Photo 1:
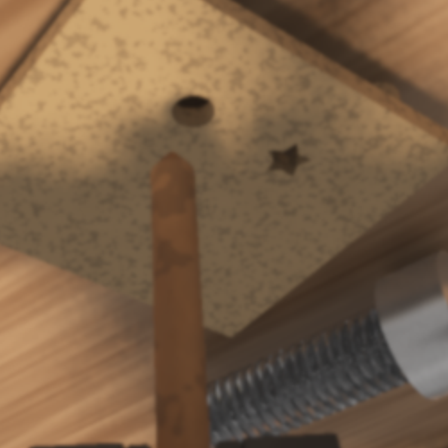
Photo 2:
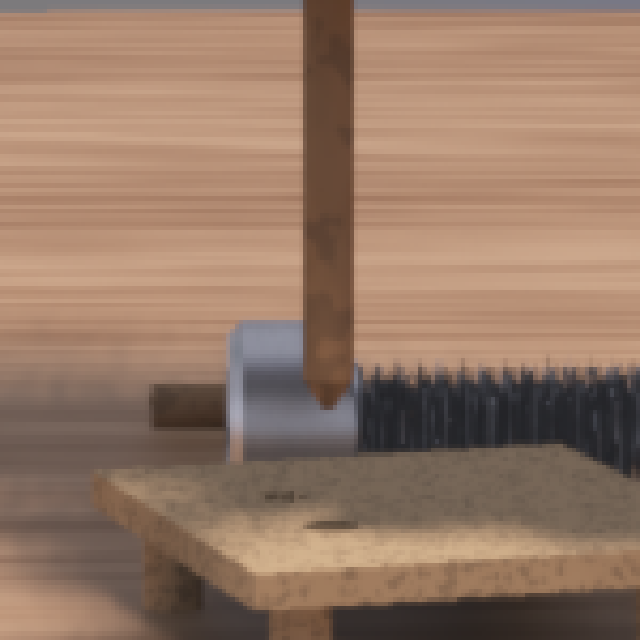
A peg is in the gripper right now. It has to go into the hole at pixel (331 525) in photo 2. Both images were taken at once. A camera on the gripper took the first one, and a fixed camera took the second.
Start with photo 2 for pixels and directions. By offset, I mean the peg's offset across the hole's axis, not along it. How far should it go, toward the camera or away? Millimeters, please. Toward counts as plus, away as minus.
-4.8 mm
